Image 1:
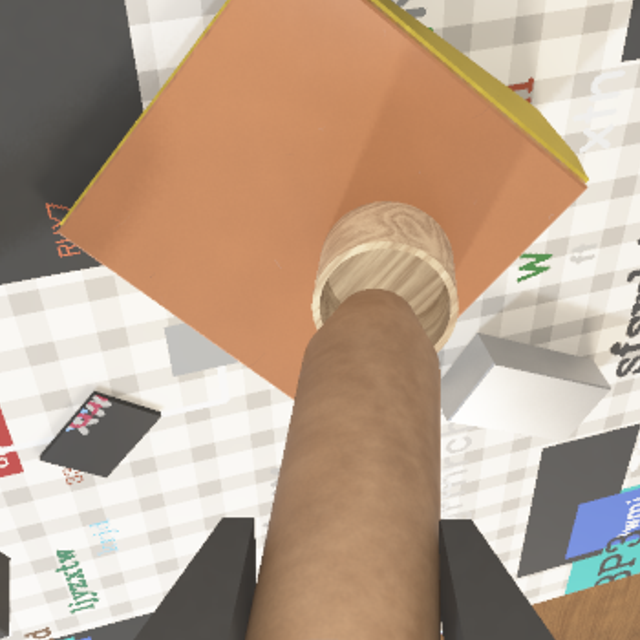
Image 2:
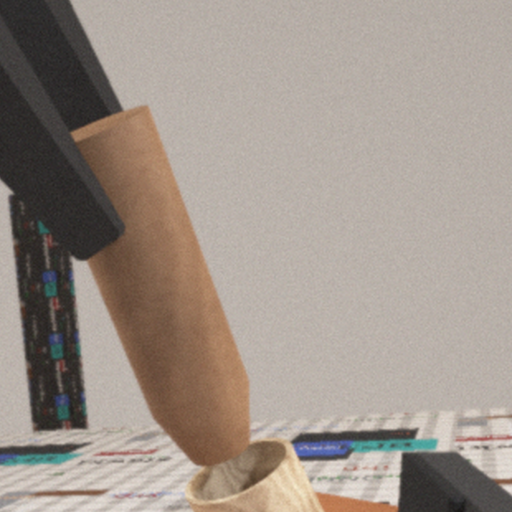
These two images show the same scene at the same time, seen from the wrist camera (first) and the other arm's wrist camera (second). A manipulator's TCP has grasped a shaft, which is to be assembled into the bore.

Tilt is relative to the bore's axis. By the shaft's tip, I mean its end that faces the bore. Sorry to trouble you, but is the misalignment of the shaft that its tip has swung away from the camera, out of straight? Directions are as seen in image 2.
Yes

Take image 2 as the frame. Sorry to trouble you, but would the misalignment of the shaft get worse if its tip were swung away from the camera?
Yes

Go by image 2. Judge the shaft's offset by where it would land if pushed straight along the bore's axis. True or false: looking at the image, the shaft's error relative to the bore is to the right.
False

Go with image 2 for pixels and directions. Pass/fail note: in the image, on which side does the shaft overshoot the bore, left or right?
Left

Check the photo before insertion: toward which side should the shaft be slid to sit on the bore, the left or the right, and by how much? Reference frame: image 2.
The right, 1.7 mm

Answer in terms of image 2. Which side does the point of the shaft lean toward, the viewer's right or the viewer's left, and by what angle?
The viewer's left, 5°

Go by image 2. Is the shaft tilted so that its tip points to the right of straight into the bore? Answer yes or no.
no

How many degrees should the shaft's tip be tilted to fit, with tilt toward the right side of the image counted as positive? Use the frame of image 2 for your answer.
5°

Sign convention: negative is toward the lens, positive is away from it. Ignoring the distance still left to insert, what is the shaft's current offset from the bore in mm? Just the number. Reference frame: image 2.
-1.3

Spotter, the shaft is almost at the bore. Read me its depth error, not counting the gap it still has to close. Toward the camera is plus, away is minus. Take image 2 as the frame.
+1.3 mm

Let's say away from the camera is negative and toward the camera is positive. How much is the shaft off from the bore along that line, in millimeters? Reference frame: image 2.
+1.3 mm
